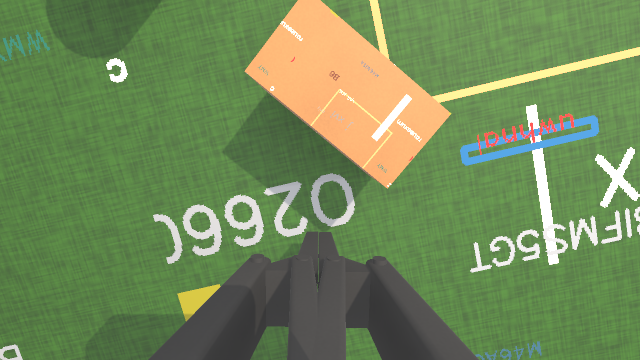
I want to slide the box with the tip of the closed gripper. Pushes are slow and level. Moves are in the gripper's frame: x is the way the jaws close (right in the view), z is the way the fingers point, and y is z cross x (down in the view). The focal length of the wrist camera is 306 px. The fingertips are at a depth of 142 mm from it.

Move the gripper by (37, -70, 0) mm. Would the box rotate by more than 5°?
Yes.

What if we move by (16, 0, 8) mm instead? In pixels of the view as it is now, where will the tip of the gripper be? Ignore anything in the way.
(350, 246)

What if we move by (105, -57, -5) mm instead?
(568, 130)

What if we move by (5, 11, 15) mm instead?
(327, 263)

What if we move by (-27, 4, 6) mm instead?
(262, 254)
